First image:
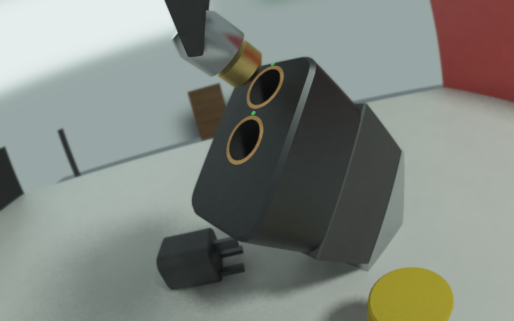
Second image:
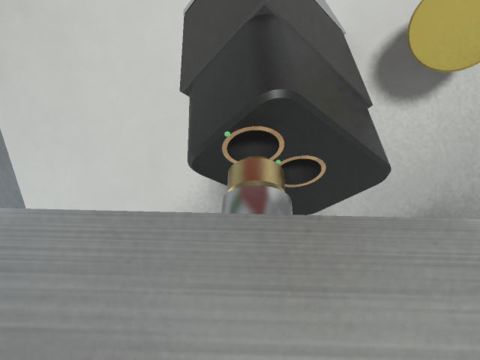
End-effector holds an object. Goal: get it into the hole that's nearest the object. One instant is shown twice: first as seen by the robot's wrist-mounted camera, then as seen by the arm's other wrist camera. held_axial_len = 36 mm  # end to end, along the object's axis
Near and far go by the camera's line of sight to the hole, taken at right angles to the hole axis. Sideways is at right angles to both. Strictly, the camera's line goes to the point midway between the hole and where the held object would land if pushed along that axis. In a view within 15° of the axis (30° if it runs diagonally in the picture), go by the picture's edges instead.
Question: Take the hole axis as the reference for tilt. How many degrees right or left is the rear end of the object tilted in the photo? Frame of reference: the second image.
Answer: 5° left.
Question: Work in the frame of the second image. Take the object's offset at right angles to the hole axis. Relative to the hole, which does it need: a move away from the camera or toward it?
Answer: away
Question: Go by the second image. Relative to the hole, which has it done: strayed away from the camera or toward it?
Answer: toward
